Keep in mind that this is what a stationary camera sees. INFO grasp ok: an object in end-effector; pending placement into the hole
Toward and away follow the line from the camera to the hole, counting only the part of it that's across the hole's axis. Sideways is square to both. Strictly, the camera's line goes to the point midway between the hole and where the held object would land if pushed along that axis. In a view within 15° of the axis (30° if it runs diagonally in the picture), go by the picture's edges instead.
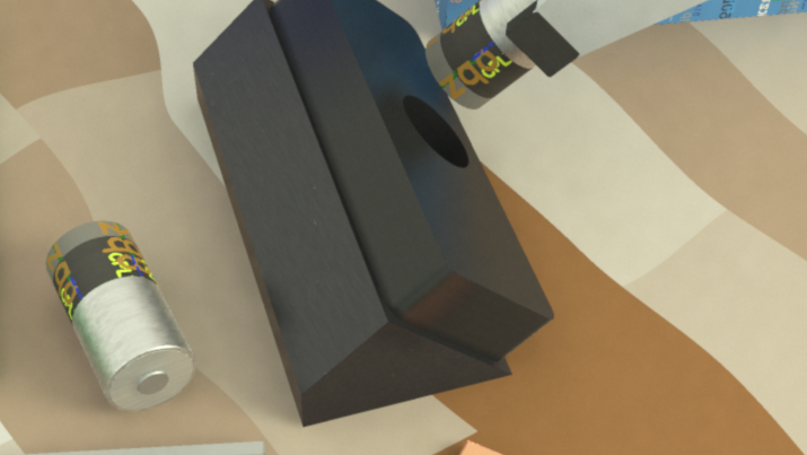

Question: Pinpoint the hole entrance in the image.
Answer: [436, 131]
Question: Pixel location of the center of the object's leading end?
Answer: [454, 74]
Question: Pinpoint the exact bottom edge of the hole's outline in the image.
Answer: [467, 166]
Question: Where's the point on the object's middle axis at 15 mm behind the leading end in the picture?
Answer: [489, 47]
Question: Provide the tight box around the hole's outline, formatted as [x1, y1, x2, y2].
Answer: [402, 95, 468, 167]
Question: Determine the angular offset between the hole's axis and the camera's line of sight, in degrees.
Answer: 72°
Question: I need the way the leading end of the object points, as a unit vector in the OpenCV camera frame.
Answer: [-0.69, 0.46, 0.56]
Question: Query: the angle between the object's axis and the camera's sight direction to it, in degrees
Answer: 63°
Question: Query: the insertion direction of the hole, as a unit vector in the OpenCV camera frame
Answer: [-0.70, 0.59, 0.40]
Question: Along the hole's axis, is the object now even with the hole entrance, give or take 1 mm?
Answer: No
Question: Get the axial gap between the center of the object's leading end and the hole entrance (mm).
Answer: 8 mm
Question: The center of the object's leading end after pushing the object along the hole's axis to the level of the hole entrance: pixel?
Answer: [435, 92]
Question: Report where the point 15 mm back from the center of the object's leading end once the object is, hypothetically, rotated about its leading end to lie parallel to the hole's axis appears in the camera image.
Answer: [489, 42]
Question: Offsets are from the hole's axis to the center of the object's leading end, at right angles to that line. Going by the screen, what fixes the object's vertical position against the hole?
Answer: Bring it lower
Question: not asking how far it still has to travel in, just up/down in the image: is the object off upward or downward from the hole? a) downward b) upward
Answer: b
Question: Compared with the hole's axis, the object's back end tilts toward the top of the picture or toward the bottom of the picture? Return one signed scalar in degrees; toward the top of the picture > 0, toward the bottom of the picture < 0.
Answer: -4
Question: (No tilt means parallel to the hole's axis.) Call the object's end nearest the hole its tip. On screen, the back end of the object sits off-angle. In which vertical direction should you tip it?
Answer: Up
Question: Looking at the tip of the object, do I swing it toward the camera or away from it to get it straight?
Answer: Toward
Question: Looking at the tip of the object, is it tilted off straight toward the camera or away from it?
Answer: Away
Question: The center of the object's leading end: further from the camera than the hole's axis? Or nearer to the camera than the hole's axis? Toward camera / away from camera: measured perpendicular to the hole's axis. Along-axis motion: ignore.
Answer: Further
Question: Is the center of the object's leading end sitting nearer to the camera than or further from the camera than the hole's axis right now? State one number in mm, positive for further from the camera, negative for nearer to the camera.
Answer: +26
